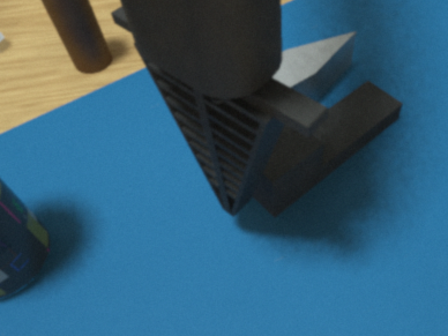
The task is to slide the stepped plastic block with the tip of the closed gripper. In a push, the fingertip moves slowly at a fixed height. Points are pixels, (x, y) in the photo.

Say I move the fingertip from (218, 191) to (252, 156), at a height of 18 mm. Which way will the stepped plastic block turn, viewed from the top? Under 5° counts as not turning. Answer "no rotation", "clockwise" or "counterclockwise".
clockwise
